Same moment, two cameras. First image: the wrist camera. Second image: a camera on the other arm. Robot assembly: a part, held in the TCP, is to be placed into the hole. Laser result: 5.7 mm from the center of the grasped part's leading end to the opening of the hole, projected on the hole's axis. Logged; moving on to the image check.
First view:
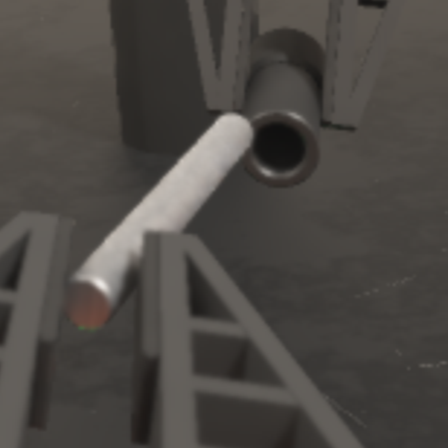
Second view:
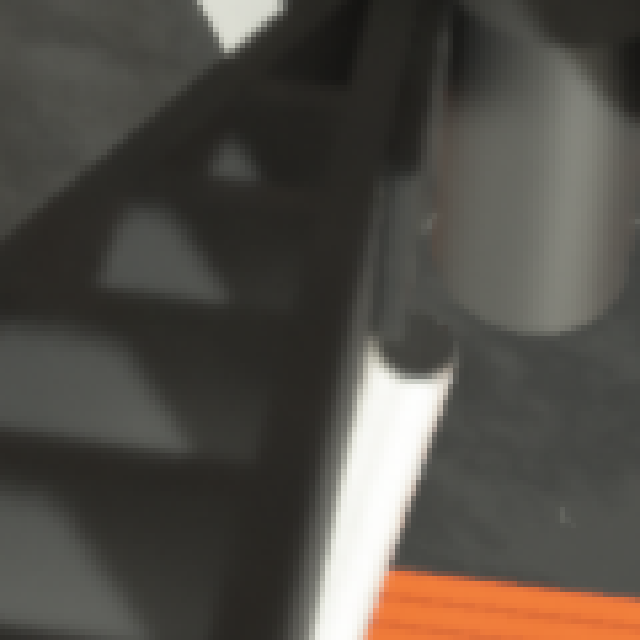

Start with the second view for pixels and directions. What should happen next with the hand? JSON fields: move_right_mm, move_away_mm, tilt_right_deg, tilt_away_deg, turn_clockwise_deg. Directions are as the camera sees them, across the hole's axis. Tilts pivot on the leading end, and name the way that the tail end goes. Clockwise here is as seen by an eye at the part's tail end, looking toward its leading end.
{"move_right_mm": 7.2, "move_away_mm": 3.9, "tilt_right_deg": 9, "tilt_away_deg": 3, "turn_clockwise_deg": 0}
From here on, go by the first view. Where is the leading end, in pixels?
(233, 132)
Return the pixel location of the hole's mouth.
(278, 149)
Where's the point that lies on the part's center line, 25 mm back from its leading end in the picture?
(195, 176)
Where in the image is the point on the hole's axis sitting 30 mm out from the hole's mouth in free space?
(271, 221)
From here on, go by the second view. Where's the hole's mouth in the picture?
(529, 254)
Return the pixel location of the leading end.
(413, 344)
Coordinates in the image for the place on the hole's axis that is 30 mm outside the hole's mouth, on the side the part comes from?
(499, 525)
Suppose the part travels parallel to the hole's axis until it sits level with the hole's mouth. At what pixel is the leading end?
(417, 288)
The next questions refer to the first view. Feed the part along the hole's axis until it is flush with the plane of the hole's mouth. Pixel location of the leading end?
(235, 121)
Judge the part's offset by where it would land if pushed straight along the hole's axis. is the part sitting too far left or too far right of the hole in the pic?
too far left
